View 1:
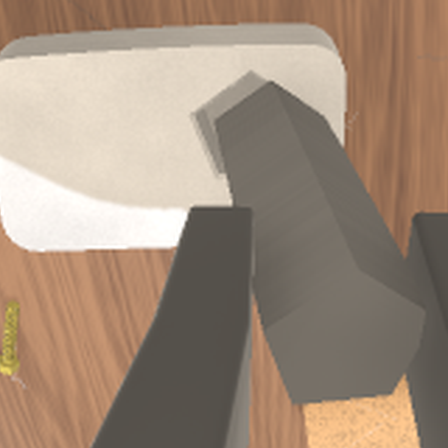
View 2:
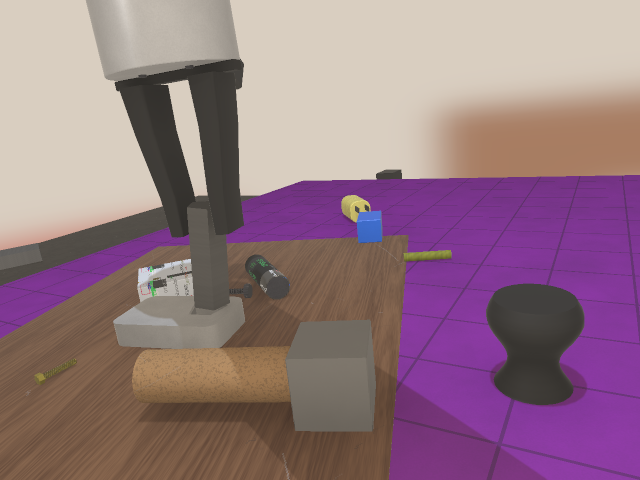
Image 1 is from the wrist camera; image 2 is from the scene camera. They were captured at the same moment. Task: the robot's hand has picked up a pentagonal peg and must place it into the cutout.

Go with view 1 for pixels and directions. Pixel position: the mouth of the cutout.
(252, 131)

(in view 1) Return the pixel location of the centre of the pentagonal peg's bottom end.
(269, 135)

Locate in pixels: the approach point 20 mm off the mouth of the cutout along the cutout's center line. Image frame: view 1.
(253, 171)

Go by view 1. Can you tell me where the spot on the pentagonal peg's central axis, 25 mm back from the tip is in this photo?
(289, 187)

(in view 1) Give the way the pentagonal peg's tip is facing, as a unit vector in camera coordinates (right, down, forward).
[-0.17, -0.57, 0.81]

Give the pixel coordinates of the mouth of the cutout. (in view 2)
(207, 307)

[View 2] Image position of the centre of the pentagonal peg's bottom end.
(211, 302)

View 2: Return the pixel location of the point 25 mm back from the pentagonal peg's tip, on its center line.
(209, 270)

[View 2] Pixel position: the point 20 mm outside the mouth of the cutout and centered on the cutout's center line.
(202, 281)

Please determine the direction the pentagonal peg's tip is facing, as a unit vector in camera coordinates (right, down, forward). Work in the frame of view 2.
[-0.01, 0.95, 0.31]

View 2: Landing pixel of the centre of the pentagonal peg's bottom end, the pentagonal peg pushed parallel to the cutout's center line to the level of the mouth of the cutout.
(212, 307)

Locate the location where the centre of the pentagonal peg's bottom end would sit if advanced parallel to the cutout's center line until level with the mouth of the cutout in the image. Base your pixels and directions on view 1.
(268, 128)

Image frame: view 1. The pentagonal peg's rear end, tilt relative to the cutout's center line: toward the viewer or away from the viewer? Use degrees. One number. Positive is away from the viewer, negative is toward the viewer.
+1

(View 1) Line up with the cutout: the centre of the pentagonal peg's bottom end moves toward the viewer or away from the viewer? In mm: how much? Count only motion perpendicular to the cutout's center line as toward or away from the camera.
0.5 mm away

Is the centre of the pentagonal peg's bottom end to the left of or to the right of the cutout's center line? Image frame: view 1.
right

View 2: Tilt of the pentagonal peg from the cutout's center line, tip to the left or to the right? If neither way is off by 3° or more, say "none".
left

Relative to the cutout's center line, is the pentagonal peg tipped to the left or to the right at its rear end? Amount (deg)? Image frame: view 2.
6° right
